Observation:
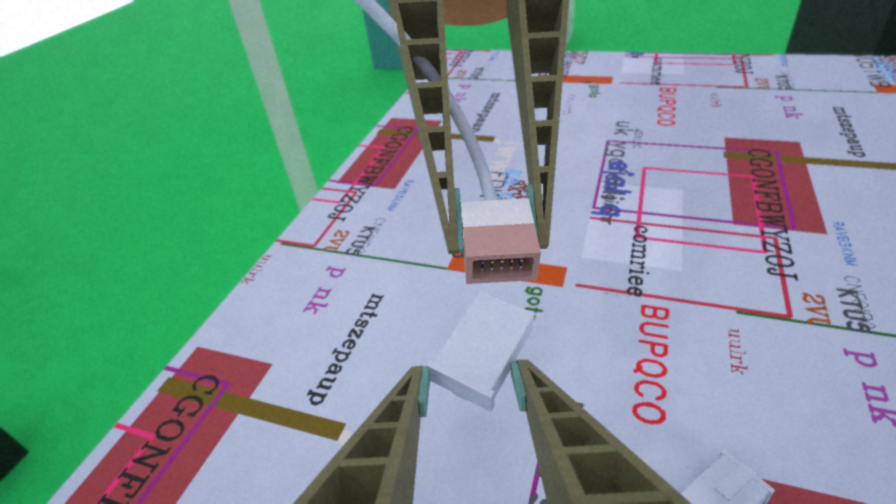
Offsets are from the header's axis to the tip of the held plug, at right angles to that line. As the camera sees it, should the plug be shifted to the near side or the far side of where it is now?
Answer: the near side

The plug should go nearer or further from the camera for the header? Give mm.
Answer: Nearer, 5.0 mm.

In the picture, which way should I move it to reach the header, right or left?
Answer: right

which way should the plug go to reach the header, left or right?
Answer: right

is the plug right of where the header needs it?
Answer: no

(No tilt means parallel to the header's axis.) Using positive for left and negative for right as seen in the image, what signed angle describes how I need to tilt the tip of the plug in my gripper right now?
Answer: 33.3°

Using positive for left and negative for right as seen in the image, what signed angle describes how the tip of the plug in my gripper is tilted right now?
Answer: -33.3°
